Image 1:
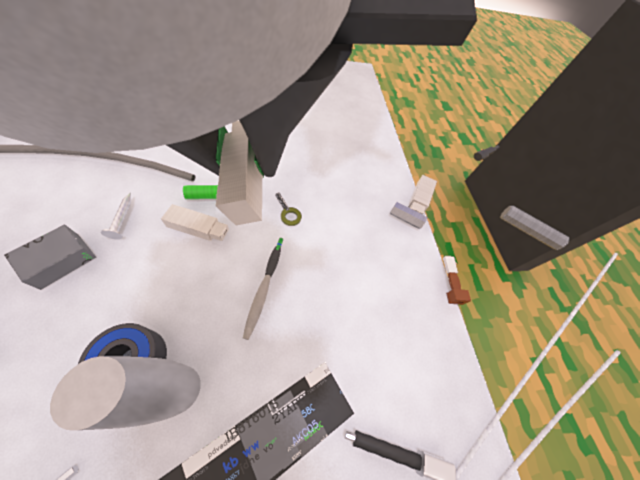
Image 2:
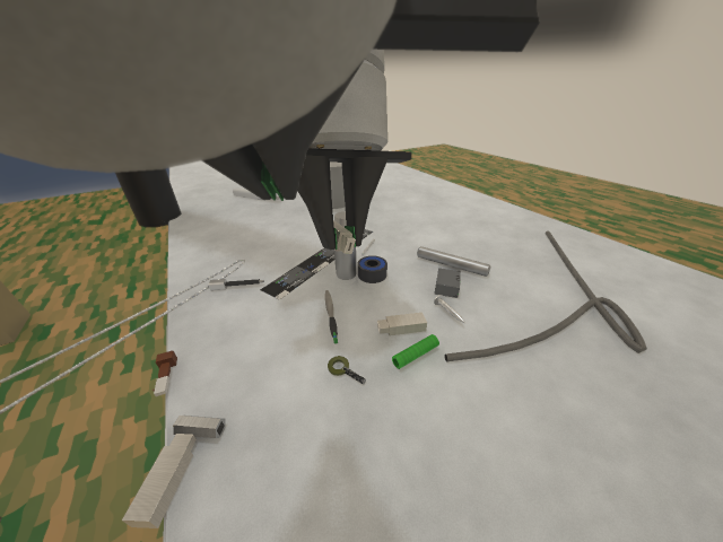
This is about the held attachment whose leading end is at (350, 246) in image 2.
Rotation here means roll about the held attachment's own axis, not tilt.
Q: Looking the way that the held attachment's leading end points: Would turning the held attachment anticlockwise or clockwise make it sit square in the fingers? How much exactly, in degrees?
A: clockwise, 12.7 degrees
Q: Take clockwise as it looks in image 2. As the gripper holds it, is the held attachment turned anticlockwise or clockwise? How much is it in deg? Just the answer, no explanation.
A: clockwise, 12.7 degrees
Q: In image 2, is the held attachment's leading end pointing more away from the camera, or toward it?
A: toward
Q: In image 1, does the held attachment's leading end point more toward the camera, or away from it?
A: away
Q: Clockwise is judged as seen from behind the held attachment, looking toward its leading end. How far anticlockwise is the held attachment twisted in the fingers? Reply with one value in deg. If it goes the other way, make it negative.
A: 12.7
